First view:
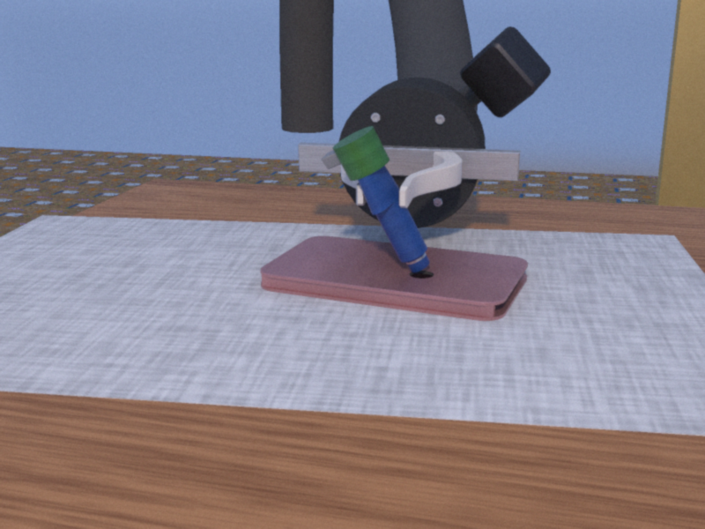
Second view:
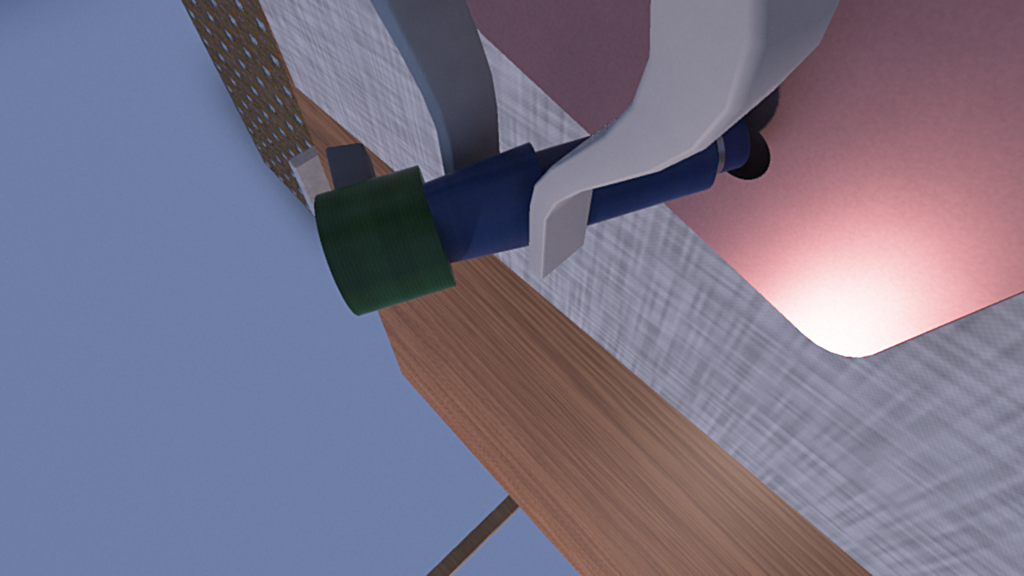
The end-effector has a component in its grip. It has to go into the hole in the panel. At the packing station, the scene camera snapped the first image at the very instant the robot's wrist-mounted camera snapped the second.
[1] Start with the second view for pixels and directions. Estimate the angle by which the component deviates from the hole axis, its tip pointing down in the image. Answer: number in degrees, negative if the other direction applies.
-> 23
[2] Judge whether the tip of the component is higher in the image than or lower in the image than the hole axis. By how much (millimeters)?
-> higher, 2.4 mm
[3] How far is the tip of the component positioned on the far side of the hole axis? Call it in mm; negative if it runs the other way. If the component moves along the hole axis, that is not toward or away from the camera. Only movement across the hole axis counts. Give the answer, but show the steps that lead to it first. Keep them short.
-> The second view: tip at [734, 137], hole at [739, 151]
The first view: tip at [420, 266], hole at [421, 274]
Let g be the gap along the axis, d the offset away from the second view's camera, and s the offset downward in the second view
s ≈ -2.4 mm
In the second view it looks -0.8 mm out along the axis: 0.7 g + 0.71 d + 0.01 s = -0.8
In the first view it looks 3.6 mm out along the axis: 0.95 g - 0.29 d - 0.15 s = 3.6
Solving: g = 2.4 mm, d = -3.4 mm
So: -3.4
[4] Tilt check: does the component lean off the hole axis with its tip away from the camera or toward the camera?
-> toward
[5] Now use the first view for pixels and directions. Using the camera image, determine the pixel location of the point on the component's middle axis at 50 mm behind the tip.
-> [372, 174]
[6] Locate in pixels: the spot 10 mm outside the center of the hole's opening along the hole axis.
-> [421, 254]
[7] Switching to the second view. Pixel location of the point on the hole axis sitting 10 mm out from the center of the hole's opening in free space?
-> [705, 180]
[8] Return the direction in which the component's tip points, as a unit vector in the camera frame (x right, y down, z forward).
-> [0.95, -0.30, 0.06]
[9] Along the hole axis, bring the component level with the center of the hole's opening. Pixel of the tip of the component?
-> [742, 130]
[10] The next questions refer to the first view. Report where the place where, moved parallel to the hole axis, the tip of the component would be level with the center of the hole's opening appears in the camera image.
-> [420, 271]
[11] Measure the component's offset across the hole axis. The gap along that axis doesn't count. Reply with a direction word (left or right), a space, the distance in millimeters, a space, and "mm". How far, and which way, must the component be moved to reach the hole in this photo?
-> right 0.6 mm
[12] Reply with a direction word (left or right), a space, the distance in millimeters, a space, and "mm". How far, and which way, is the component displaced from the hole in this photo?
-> left 0.6 mm
